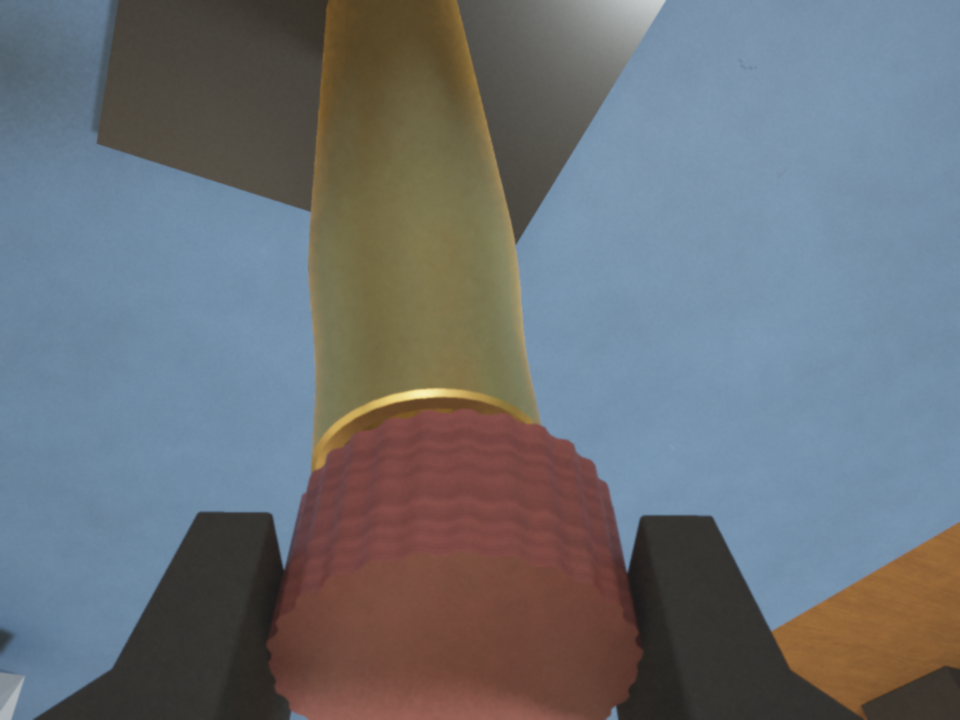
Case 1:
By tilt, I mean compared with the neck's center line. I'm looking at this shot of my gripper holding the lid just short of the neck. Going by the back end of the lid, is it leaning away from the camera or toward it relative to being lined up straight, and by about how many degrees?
Toward the camera, 9°

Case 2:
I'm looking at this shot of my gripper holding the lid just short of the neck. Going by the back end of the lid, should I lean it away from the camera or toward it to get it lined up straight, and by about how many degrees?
Away from the camera, 9°

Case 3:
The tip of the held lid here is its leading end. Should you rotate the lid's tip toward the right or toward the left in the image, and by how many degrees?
Toward the left, 5°

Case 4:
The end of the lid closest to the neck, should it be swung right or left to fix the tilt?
It should be swung left.

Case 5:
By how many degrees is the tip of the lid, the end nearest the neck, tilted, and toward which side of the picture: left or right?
5° to the right

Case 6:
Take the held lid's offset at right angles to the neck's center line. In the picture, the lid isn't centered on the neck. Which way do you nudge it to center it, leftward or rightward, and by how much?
Leftward, 2 mm

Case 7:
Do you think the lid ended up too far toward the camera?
Yes

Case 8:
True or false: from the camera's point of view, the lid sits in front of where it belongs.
True
